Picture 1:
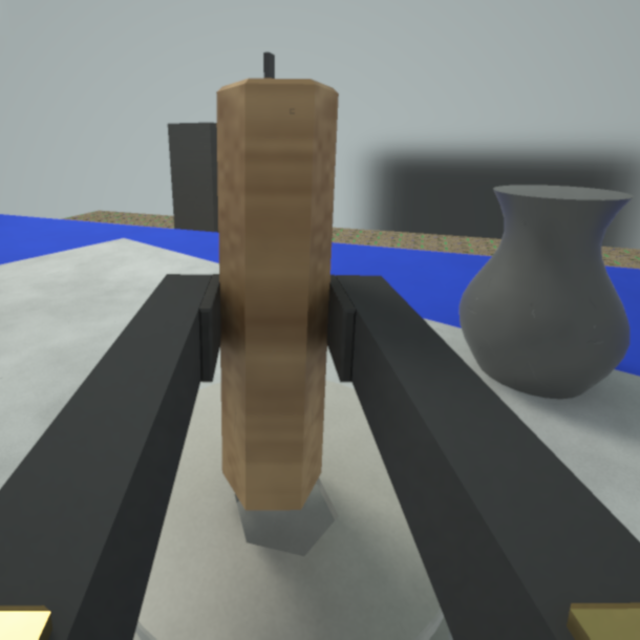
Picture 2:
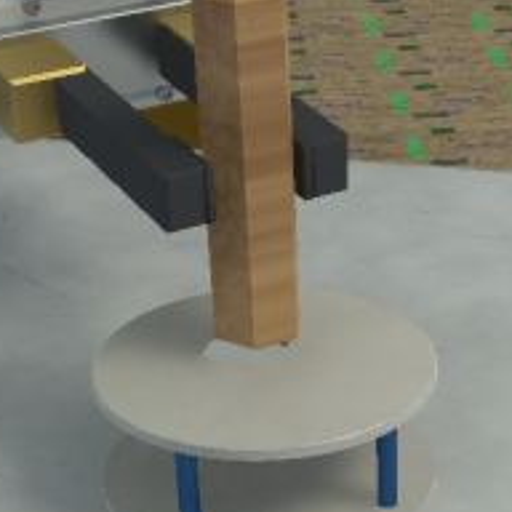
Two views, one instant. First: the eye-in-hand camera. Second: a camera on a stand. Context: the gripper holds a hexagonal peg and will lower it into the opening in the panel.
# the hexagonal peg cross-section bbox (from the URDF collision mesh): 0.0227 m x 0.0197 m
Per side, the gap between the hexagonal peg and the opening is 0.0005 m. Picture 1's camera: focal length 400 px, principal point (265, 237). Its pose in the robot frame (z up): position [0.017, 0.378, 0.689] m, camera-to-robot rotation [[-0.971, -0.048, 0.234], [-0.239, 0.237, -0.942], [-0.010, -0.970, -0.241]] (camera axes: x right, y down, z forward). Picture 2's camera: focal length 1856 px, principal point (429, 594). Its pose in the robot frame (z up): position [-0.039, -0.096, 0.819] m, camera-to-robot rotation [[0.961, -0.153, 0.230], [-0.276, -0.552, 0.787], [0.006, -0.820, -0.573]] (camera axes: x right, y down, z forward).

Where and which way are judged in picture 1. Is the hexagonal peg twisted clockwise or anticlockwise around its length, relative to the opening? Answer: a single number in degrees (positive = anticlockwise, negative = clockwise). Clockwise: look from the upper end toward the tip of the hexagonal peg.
14
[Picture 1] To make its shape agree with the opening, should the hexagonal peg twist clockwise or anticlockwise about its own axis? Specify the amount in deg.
clockwise, 14°
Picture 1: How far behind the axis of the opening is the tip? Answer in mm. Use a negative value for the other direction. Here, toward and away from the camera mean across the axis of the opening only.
3
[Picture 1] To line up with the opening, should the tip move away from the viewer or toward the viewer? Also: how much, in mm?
toward, 3 mm
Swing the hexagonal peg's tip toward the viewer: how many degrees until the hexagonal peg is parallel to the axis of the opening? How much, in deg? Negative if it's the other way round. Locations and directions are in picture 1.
-2
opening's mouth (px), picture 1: (284, 504)
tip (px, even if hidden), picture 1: (271, 476)
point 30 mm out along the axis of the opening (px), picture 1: (285, 387)
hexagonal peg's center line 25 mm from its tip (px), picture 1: (273, 377)
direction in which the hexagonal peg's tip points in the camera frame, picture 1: [-0.01, 0.98, 0.21]
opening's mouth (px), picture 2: (243, 345)
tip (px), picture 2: (258, 329)
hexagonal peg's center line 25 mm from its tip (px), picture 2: (252, 234)
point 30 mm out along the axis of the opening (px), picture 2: (236, 230)
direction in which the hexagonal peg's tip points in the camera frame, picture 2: [-0.01, 0.80, 0.60]
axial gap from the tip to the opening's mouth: 5 mm
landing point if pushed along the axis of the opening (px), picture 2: (258, 347)
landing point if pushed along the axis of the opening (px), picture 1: (272, 493)
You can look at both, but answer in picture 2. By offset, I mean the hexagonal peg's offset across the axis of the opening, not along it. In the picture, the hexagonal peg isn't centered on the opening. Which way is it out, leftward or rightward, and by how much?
Rightward, 4 mm
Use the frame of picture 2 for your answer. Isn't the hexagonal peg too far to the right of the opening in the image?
Yes
